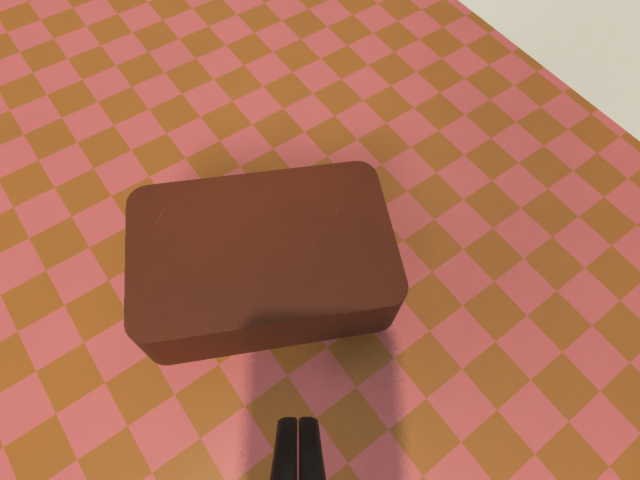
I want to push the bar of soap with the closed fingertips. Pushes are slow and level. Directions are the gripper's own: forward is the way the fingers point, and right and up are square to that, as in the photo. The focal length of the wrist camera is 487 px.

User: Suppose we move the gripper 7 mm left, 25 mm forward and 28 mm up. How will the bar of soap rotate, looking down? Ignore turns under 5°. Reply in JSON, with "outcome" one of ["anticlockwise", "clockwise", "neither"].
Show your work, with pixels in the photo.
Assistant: The push goes from (297, 423) to (273, 283).
In the photo, it goes mostly up.
The center of mass is at (264, 259). Projected to the push's height, it's at (263, 249).
The push's line passes through the center of mass.
Pushing up, through the center of mass, slides it with almost no turn.
Answer: {"outcome": "neither"}

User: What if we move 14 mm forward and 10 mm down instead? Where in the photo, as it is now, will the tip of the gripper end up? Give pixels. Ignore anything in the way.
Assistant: (297, 425)

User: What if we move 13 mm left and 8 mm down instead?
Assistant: (247, 451)
